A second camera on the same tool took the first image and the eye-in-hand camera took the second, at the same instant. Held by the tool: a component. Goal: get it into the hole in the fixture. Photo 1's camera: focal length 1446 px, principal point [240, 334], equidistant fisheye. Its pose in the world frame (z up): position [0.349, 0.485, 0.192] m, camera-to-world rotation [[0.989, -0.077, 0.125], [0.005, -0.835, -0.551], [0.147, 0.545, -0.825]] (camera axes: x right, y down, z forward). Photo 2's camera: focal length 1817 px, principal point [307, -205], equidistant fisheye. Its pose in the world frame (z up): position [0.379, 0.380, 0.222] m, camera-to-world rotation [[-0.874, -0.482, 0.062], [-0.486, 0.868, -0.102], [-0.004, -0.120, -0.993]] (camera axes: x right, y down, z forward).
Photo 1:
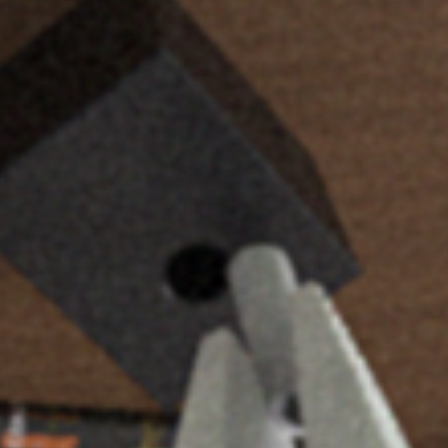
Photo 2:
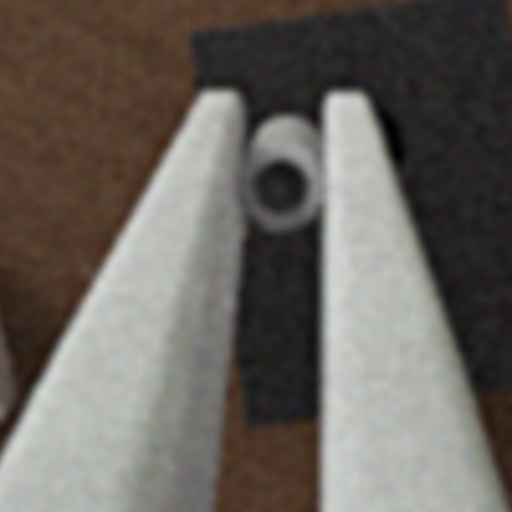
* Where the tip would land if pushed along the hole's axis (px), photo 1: [251, 246]
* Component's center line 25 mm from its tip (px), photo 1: [294, 384]
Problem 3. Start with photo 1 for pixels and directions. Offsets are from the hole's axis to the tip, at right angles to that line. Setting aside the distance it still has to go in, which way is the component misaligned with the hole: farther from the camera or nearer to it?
Nearer
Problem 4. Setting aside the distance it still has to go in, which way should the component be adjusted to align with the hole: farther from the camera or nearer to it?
Farther
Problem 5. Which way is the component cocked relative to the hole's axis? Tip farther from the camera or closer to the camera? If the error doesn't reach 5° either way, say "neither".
neither
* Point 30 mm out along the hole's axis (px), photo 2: [373, 175]
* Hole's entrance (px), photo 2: [364, 149]
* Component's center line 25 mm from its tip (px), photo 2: [282, 180]
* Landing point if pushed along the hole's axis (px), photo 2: [289, 150]
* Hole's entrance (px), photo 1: [198, 275]
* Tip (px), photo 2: [288, 154]
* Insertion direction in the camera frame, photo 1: [-0.15, -0.55, 0.83]
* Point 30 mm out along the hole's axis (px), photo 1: [232, 413]
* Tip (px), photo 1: [259, 271]
